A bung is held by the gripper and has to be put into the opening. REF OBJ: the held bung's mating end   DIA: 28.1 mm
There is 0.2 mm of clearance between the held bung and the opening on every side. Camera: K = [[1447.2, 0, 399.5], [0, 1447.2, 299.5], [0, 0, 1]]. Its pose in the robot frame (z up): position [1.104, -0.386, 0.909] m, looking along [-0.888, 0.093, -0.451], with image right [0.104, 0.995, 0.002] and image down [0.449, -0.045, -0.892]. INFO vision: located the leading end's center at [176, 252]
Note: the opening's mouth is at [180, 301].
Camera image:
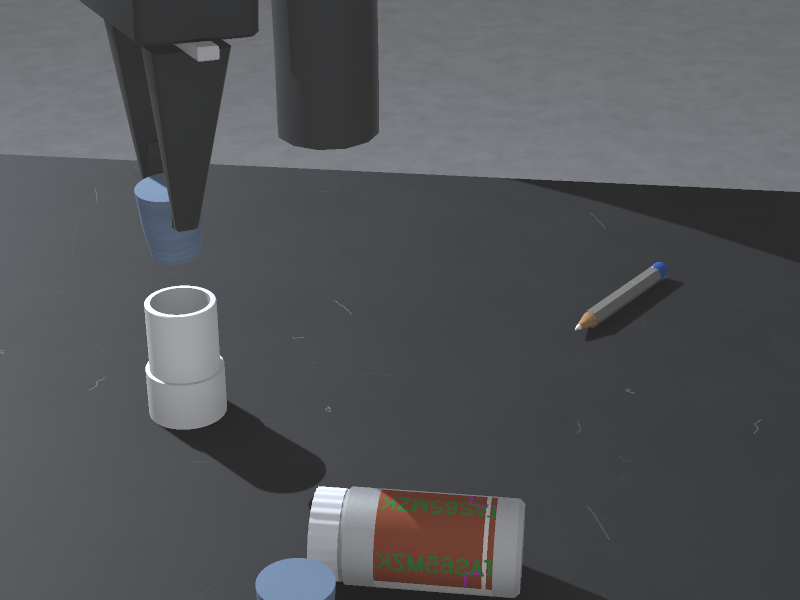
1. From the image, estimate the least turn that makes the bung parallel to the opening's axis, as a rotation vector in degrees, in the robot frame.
[-3, -4, 0]

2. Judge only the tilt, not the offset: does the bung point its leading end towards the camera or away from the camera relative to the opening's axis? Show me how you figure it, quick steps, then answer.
If it were straight, the bung would be seen about 65° from end-on
It's seen about 61° from end-on
Its top leans 65 - 61 = 4° towards the camera, so its leading end points away from the camera
Answer: Away

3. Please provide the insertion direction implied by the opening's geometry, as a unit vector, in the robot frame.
[0.00, 0.00, -1.00]

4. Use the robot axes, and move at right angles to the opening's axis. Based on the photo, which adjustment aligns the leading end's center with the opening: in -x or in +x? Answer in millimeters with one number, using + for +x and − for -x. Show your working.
Move right ≈ 0.0 mm, along [-0.06, 1.00, 0.00]
Move away from the camera ≈ 0.0 mm, along [-1.00, -0.06, 0.00]
x: 0.0 × -0.06 + 0.0 × -1.0 = 0.0 mm
Answer: 0.0

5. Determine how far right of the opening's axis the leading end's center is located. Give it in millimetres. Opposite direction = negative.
0.0

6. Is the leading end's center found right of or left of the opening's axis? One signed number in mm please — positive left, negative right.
0.0

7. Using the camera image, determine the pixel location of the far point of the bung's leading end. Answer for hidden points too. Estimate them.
[175, 240]

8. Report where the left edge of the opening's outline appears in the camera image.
[149, 303]

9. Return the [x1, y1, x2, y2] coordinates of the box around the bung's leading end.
[151, 240, 201, 264]

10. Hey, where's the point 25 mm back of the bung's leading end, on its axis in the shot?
[169, 204]

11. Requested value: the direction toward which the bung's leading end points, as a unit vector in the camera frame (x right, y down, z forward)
[0.04, 0.85, 0.52]

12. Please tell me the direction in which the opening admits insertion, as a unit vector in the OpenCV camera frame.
[0.00, 0.89, 0.45]

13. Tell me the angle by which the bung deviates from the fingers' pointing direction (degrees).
8 degrees

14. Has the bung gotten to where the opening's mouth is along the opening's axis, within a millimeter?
No

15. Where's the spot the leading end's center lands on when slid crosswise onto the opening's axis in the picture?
[176, 252]

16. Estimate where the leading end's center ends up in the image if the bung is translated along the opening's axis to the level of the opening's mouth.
[180, 301]
